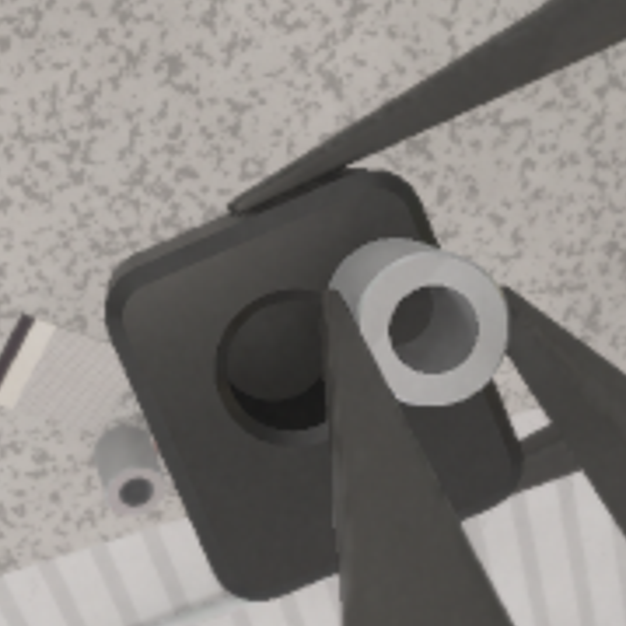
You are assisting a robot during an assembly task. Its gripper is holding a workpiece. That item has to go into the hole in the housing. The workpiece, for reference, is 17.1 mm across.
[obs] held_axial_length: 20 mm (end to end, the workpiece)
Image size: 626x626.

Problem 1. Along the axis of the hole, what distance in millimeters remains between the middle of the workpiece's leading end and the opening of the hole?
Unclear from nearly end-on: roughly 1 to 18 mm. A look from the side would settle it.
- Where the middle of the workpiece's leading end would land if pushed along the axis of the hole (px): (379, 298)
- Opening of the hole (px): (294, 368)
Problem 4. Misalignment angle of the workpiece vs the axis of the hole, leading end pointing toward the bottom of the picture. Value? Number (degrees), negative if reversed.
0
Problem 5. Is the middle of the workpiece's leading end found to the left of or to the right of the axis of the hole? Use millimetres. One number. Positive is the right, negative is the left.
+11
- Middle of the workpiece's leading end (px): (393, 306)
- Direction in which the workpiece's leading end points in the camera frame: [0.00, -0.10, 0.99]
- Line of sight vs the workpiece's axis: 14 degrees
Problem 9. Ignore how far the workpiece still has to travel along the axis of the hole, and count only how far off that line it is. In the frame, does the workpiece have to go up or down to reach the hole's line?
It has to go down in the frame.
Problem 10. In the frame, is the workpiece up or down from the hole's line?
It's up from the line in the frame.
